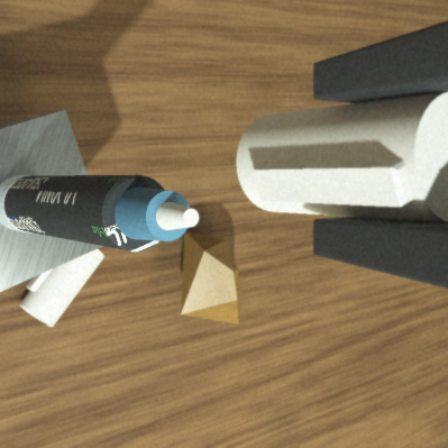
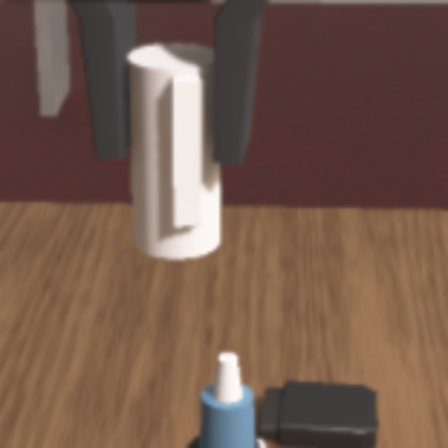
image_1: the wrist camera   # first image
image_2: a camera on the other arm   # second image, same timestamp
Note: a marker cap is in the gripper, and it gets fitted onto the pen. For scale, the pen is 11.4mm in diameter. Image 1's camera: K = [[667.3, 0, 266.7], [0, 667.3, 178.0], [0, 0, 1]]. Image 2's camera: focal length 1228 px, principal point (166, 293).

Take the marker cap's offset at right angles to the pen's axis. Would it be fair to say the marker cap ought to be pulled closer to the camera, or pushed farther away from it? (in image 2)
pulled
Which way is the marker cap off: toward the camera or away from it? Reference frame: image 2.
Away from the camera, 3.3 mm.
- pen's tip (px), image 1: (191, 217)
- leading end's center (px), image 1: (275, 162)
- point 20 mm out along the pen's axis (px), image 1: (254, 223)
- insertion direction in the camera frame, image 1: [-0.62, 0.00, 0.79]
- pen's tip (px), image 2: (227, 357)
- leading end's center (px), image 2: (176, 241)
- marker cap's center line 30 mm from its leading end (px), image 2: (174, 88)
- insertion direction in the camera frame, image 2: [0.01, 0.90, 0.44]
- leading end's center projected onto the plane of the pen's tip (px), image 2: (177, 349)
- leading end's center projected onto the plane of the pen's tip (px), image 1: (199, 164)
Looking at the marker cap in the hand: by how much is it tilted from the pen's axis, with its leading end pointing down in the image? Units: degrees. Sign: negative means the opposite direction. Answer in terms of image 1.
0.0
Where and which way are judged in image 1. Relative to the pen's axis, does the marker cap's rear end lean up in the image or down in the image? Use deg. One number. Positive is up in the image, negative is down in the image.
0.0
